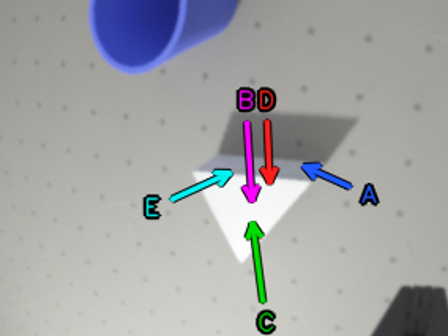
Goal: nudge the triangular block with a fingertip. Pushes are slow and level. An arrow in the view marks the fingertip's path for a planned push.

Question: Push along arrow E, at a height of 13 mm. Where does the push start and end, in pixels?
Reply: From (172, 198) to (229, 173)

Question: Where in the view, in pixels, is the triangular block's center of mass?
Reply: (255, 196)

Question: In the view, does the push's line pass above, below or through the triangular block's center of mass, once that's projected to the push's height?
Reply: Above it

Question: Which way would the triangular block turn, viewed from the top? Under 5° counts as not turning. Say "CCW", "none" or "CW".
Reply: CW
